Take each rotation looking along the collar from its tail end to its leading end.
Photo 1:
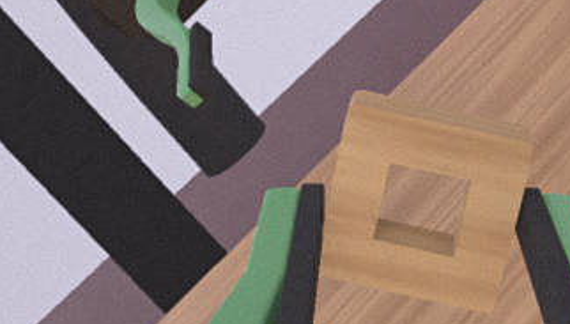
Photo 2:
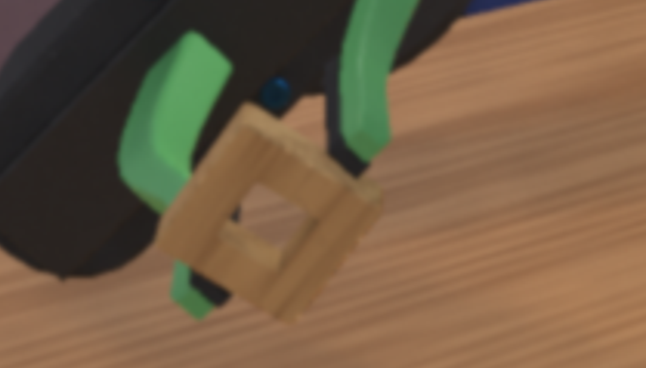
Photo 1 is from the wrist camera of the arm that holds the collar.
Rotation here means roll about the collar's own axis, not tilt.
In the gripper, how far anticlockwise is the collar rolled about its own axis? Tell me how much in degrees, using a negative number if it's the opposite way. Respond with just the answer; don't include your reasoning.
-10
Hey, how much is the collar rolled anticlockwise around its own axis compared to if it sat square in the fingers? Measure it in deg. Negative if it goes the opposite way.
-10
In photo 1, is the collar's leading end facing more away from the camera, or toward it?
Away
